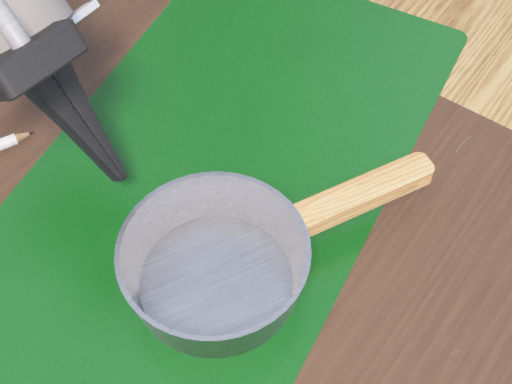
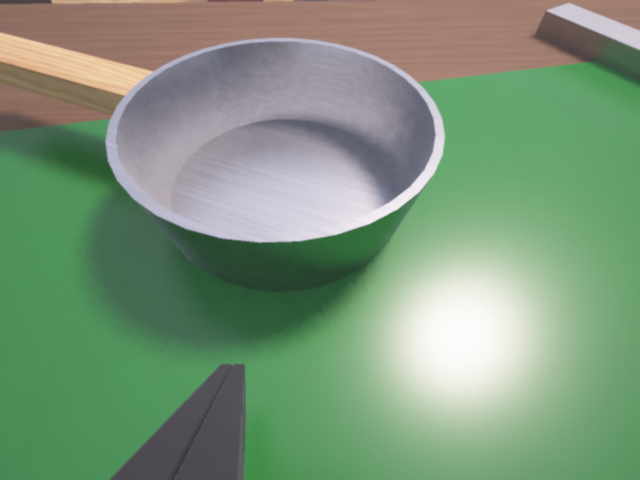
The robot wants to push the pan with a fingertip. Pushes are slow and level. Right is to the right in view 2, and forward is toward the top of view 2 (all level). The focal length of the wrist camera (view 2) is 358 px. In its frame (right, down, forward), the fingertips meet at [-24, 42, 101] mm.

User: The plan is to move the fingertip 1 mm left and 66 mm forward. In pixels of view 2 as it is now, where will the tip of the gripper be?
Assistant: [255, 214]

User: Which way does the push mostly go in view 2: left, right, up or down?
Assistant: up

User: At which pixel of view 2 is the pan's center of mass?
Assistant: [268, 161]

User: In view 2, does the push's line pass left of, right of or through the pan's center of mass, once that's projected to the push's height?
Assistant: Through it

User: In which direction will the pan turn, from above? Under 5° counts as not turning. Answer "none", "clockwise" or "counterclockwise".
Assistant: none
